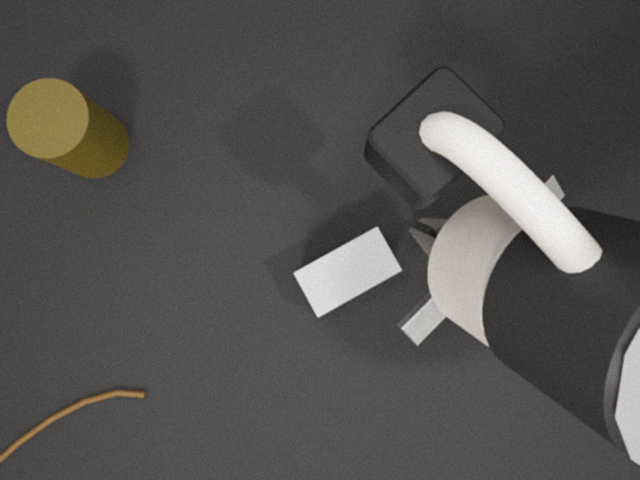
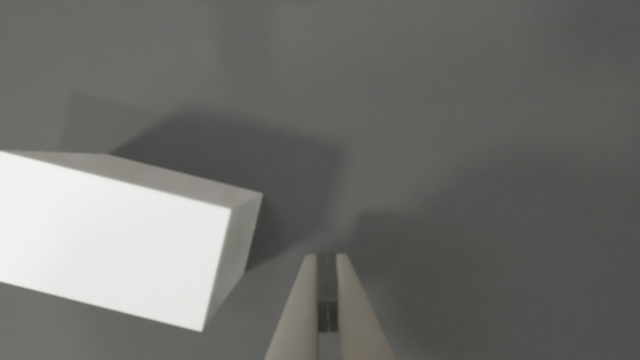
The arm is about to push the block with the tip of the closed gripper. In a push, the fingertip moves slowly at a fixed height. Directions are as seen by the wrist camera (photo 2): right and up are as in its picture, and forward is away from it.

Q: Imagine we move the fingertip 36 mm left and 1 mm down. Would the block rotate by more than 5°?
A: Yes

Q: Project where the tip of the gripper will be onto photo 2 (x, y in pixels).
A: [203, 270]

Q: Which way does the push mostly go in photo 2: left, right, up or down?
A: left

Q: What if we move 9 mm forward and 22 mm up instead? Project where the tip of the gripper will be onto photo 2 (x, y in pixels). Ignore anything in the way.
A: [326, 190]

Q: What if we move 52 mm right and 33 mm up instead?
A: [504, 156]

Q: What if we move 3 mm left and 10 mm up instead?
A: [315, 234]

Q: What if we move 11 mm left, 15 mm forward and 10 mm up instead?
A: [291, 226]
